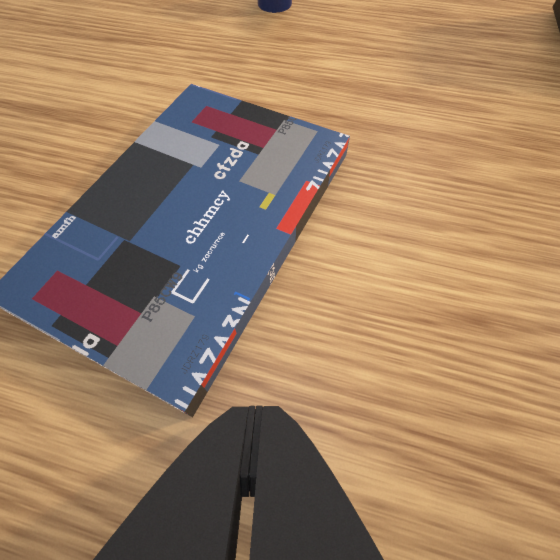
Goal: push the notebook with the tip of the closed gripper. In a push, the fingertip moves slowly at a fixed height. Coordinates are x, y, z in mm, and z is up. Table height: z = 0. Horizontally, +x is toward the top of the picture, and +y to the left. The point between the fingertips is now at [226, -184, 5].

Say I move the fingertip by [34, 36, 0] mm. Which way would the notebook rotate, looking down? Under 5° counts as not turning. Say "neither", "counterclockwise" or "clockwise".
clockwise

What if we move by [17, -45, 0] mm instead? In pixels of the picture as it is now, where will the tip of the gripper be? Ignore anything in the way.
[378, 365]

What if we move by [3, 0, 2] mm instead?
[255, 405]
